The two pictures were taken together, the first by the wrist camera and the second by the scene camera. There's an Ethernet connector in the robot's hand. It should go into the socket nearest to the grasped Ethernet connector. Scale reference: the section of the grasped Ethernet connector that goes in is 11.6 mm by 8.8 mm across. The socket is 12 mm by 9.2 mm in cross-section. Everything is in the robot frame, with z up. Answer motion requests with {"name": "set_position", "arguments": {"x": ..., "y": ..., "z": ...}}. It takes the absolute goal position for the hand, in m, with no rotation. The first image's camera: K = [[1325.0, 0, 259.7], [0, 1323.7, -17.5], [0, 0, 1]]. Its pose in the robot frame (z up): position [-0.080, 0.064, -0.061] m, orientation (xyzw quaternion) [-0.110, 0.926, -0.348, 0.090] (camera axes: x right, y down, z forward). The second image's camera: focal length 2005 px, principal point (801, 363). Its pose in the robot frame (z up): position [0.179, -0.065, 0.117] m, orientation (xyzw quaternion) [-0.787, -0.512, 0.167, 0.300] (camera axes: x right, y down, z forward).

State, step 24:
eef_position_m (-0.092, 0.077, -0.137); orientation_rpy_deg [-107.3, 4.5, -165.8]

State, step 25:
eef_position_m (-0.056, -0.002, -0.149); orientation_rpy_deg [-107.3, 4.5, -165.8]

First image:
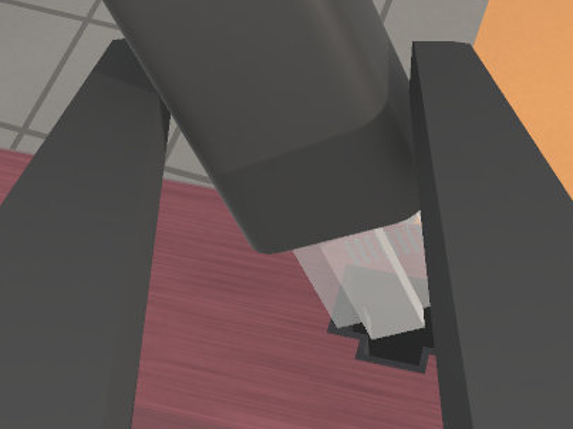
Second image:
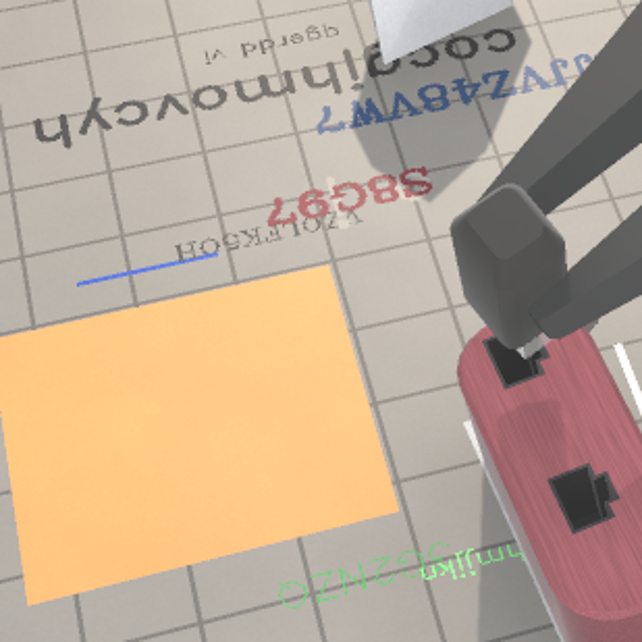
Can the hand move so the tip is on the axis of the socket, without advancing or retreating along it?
{"name": "set_position", "arguments": {"x": -0.056, "y": -0.005, "z": -0.149}}
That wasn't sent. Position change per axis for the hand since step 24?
(0.036, -0.079, -0.012)
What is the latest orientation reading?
[-107.3, 4.5, -165.8]
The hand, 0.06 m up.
{"name": "set_position", "arguments": {"x": -0.056, "y": -0.002, "z": -0.089}}
